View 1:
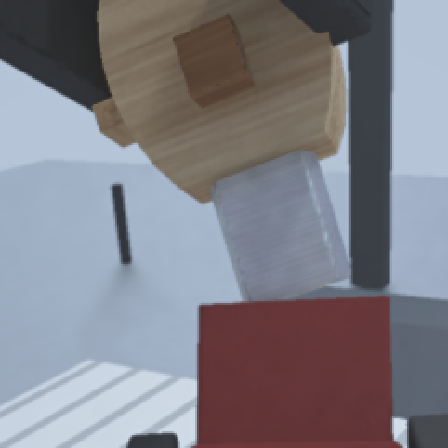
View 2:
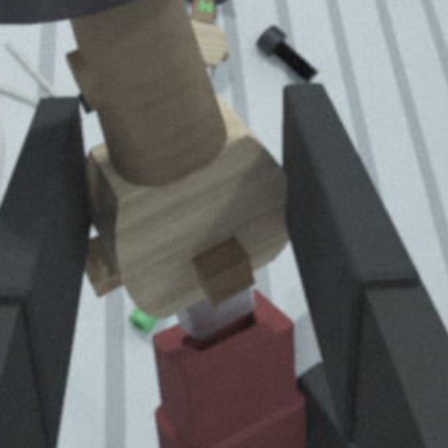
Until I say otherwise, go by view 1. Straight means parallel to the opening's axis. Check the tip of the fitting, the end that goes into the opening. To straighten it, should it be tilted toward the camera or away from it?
Toward the camera

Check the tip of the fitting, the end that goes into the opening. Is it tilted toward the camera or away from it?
Away from it

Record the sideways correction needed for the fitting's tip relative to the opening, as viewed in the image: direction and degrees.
Left, 16.3°

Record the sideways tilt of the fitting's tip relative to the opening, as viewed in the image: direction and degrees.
Right, 16.3°

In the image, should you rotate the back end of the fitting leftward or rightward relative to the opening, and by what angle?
Rightward, 16.3°
